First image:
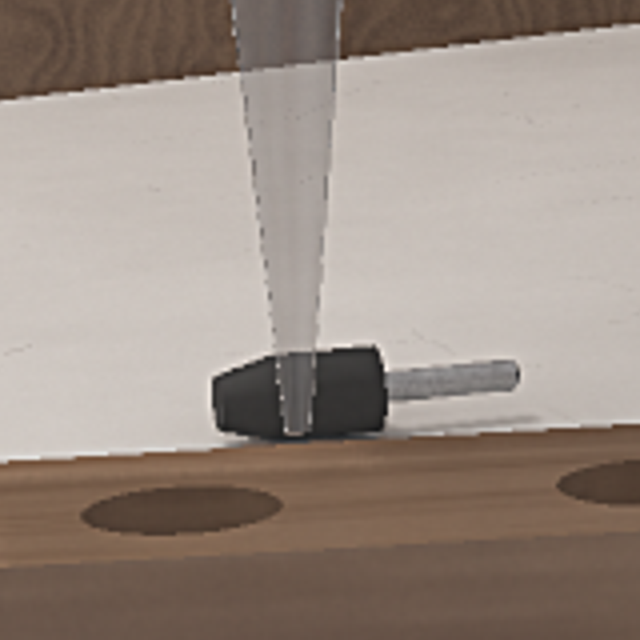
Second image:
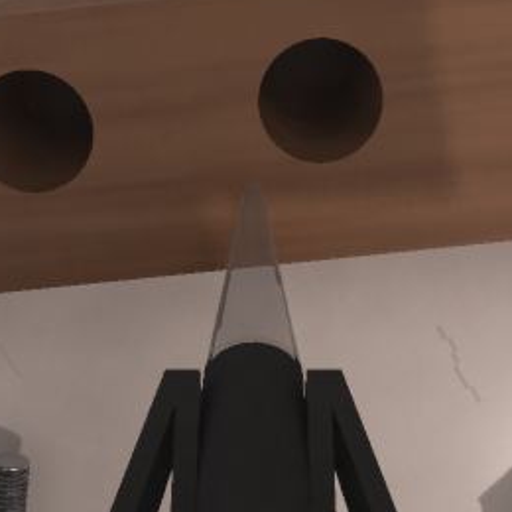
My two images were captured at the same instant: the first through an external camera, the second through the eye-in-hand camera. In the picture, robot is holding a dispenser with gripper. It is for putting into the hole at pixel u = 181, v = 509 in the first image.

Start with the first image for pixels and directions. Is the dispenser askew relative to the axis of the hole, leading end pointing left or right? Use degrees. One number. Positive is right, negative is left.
-1

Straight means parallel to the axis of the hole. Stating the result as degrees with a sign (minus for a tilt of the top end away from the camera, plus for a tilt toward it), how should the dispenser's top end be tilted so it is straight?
+15°

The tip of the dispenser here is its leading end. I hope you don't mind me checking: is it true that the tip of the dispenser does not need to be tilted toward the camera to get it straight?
Yes

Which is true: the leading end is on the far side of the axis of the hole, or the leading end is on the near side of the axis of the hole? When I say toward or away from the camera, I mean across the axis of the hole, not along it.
Far side
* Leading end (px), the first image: (297, 432)
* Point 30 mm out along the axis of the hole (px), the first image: (157, 70)
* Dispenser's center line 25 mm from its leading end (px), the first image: (288, 76)
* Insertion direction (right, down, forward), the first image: [0.07, 0.96, 0.28]
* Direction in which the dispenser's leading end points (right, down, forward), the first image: [0.03, 1.00, 0.03]
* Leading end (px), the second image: (253, 187)
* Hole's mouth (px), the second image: (320, 101)
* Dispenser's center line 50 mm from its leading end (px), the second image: (253, 485)
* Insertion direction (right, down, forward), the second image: [0.00, -0.33, 0.95]
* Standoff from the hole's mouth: 0.31 cm
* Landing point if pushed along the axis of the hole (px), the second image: (253, 181)
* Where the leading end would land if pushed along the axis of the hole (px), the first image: (299, 475)

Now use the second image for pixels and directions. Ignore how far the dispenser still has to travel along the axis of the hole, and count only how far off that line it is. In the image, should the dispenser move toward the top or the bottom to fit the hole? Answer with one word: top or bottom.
top
